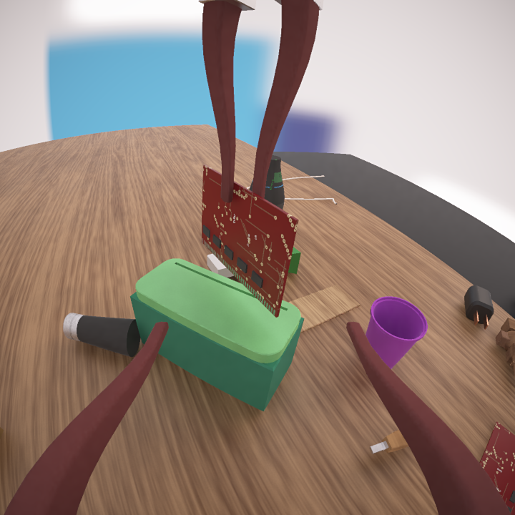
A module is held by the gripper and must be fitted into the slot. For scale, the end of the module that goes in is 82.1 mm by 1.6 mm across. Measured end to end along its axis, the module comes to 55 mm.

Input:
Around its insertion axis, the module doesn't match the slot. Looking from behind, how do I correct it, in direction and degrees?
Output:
Counter-clockwise by 27°
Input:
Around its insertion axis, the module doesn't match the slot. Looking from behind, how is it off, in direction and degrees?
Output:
Clockwise by 27°
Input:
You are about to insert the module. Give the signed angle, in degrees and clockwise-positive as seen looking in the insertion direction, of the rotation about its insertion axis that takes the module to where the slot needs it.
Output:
-27°
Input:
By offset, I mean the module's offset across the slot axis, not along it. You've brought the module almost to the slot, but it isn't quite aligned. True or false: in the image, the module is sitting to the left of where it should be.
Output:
False
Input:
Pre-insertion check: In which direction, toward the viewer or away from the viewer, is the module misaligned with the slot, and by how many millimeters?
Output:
Toward the viewer, 2.4 mm
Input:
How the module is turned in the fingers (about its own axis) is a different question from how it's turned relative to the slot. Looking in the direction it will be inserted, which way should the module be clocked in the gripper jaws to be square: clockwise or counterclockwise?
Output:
Counterclockwise
